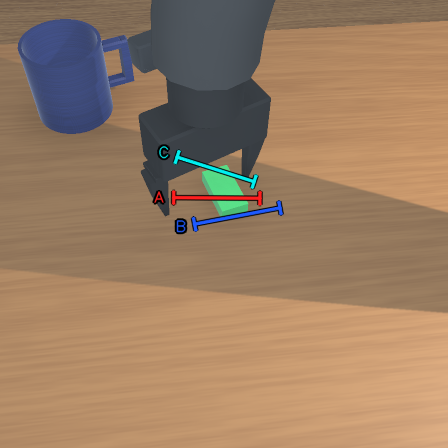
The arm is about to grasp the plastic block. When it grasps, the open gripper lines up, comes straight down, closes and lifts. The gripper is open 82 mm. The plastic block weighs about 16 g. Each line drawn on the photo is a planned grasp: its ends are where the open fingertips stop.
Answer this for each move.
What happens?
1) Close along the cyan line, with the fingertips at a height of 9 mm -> It slips out as the fingers close.
